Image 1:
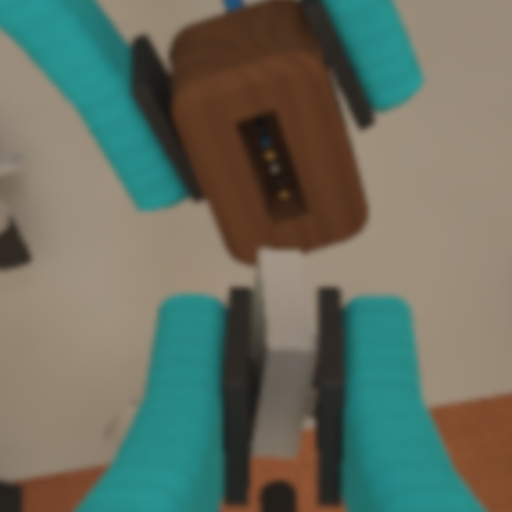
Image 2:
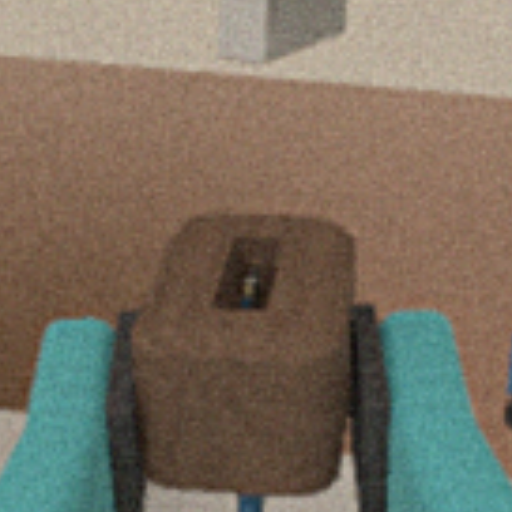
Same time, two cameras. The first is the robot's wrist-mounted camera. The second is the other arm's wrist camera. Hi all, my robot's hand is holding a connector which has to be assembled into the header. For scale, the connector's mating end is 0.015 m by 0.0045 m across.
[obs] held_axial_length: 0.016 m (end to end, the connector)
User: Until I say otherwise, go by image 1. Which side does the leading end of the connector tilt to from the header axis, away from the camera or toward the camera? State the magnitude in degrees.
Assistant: toward, 5°
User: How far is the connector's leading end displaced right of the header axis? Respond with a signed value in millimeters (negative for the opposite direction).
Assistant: -3
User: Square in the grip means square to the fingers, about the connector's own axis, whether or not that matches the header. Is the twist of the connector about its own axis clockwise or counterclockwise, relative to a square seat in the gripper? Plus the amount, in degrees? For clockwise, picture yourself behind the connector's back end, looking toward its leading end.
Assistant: clockwise, 7°
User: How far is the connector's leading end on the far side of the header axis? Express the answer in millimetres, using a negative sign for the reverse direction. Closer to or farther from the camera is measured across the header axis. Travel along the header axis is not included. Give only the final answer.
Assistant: 3
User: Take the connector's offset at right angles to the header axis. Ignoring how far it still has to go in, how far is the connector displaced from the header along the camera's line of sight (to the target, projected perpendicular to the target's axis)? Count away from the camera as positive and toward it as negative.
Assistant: +3 mm
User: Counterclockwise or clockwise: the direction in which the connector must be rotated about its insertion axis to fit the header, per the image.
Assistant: counterclockwise
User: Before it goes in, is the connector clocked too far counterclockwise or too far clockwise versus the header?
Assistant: clockwise
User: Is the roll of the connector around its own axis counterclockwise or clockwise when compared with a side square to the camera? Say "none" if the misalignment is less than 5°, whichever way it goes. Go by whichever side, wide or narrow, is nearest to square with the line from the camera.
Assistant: clockwise
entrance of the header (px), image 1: (273, 169)
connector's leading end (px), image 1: (271, 299)
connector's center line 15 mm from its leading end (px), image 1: (282, 398)
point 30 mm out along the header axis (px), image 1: (299, 324)
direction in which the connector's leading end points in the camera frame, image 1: [-0.06, -0.74, 0.67]
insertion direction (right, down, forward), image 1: [-0.07, -0.67, 0.74]
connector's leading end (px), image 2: (283, 46)
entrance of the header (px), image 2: (249, 271)
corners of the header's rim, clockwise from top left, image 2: (233, 235), (284, 237), (266, 311), (210, 308)
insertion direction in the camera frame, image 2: [0.04, 0.86, 0.50]
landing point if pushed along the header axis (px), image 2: (285, 259)
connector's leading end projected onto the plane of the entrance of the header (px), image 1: (256, 195)
